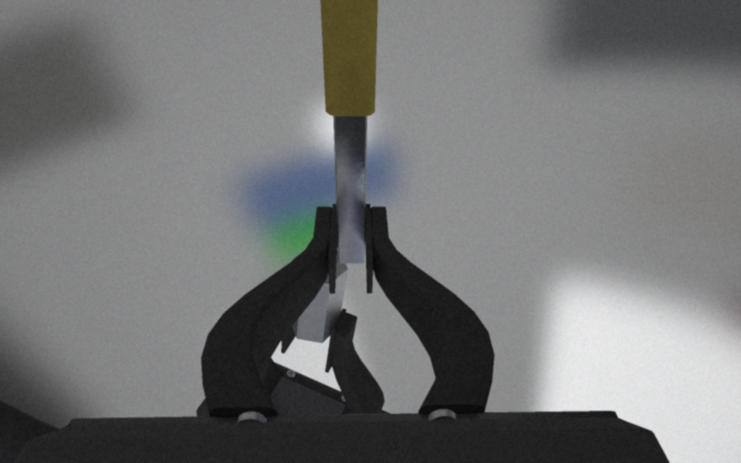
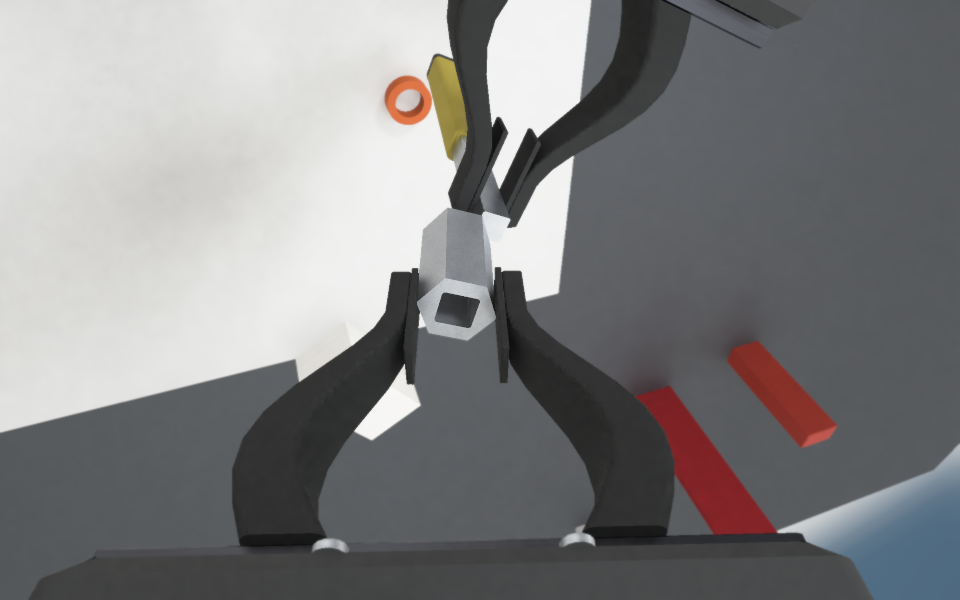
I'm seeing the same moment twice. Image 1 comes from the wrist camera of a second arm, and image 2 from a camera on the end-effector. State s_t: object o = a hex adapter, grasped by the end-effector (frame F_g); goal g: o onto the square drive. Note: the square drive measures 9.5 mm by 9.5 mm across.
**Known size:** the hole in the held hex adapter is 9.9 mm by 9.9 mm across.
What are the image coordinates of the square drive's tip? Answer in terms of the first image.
(351, 254)
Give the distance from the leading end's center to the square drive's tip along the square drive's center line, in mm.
7 mm
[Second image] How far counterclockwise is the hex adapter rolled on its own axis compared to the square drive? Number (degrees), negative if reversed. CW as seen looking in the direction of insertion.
7
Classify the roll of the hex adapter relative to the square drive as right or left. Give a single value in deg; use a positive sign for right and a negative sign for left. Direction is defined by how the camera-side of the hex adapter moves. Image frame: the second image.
-7
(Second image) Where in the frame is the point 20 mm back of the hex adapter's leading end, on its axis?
(456, 274)
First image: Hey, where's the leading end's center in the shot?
(320, 263)
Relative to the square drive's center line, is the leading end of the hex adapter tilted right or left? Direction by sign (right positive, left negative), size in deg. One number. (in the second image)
6
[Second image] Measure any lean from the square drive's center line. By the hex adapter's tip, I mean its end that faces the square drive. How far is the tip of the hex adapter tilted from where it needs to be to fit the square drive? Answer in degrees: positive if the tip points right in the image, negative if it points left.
+6°
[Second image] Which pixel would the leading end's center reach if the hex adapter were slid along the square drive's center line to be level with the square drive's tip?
(454, 224)
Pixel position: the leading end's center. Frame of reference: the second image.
(457, 236)
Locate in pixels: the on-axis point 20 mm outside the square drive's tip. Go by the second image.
(503, 264)
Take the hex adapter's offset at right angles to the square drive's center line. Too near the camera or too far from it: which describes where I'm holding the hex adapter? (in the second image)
Too near the camera.
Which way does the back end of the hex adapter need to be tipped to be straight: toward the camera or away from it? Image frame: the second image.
The back end needs to be tipped away from the camera.
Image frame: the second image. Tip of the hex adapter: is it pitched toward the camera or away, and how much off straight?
Away, 4°
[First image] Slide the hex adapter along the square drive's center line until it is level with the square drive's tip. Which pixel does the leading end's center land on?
(319, 249)
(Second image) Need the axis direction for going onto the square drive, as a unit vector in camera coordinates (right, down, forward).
[-0.15, -0.63, 0.76]
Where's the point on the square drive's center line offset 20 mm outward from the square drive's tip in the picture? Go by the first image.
(352, 292)
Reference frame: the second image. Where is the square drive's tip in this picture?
(491, 227)
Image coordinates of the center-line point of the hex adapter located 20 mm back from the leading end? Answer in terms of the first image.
(316, 298)
